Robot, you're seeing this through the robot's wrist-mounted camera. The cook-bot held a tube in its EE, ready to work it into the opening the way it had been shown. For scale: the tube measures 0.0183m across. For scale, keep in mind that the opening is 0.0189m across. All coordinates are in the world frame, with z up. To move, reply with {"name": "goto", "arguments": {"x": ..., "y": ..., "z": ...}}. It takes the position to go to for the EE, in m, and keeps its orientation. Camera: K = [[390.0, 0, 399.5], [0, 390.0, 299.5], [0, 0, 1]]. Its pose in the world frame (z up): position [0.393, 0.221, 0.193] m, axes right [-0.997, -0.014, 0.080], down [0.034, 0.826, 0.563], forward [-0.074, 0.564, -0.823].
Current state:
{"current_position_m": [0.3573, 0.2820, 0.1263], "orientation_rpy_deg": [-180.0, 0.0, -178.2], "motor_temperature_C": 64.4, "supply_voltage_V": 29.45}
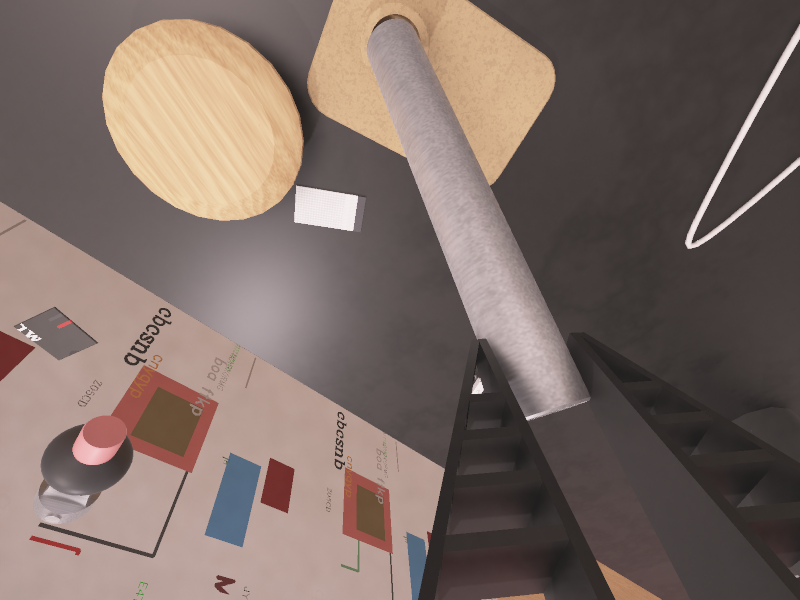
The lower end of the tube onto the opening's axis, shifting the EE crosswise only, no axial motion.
{"name": "goto", "arguments": {"x": 0.3556, "y": 0.2819, "z": 0.1263}}
